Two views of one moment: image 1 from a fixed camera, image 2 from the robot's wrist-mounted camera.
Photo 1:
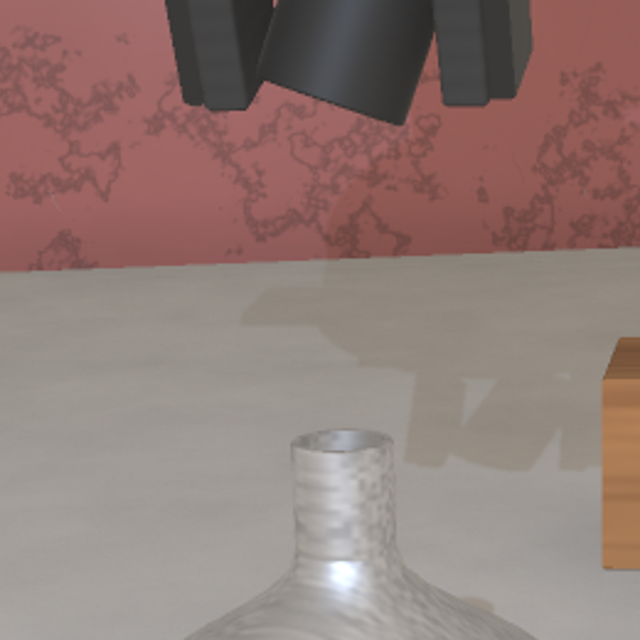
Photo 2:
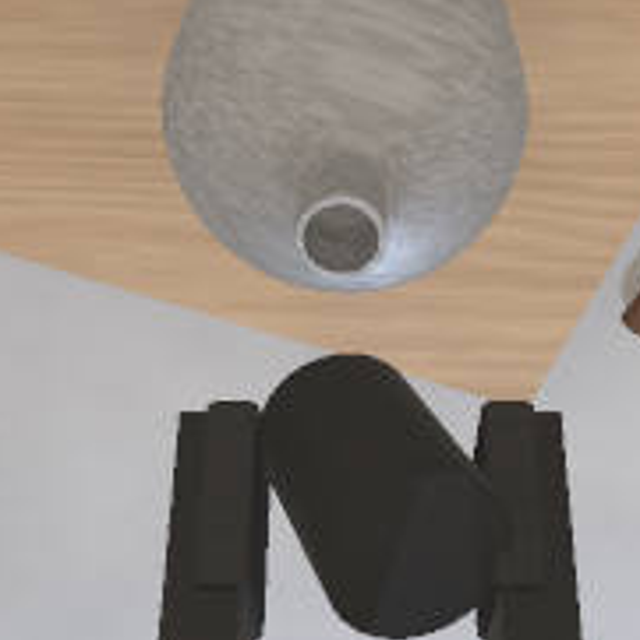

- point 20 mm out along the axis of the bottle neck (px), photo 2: (337,325)

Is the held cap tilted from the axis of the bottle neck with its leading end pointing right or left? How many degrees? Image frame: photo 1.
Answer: 21 degrees left
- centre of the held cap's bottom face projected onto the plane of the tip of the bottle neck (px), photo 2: (343,244)
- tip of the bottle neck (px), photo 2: (341,239)
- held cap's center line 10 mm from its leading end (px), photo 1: (357,12)

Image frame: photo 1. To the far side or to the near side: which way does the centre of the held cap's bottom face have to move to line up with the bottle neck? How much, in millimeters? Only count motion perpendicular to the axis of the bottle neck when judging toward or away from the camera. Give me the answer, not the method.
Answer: 1 mm to the far side
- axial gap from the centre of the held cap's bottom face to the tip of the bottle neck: 38 mm
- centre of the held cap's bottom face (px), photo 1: (328,102)
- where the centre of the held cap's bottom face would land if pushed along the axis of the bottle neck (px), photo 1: (343,441)
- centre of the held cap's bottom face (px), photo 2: (337,428)
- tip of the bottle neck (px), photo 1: (341,440)

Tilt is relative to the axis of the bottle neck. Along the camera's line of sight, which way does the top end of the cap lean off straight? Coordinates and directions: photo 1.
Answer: Away from the camera
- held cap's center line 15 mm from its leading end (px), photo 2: (385,504)

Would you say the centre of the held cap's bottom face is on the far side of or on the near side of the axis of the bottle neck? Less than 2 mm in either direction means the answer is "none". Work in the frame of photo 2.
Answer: none

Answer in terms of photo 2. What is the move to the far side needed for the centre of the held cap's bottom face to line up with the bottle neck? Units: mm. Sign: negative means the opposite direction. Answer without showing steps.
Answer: -1
